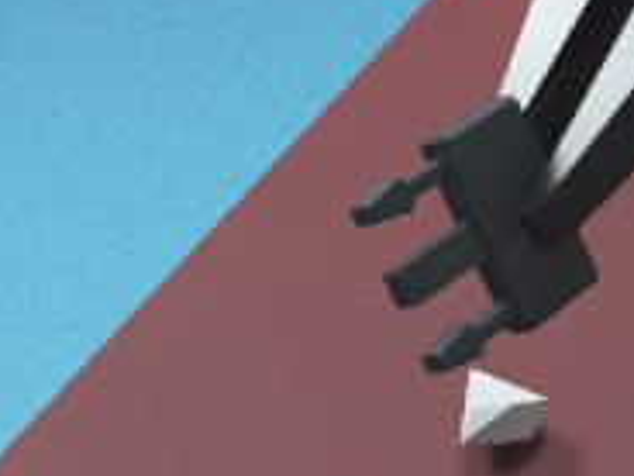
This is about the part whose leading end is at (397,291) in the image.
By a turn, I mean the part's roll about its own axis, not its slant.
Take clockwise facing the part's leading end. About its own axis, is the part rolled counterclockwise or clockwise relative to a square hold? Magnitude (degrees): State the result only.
counterclockwise, 17°
